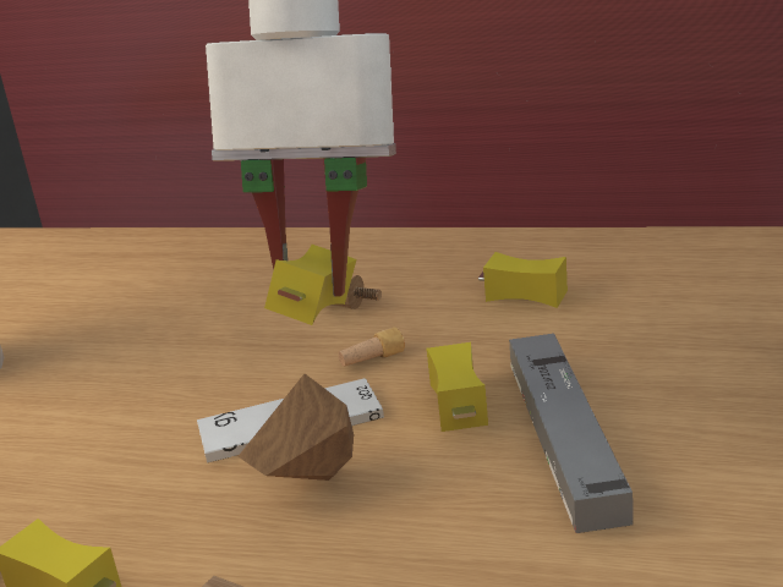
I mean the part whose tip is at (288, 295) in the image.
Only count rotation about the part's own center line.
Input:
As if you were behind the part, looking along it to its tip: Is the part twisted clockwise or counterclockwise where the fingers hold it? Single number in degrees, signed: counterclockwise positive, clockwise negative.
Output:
+18
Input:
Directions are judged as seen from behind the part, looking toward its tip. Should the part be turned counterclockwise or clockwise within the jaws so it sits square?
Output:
Clockwise
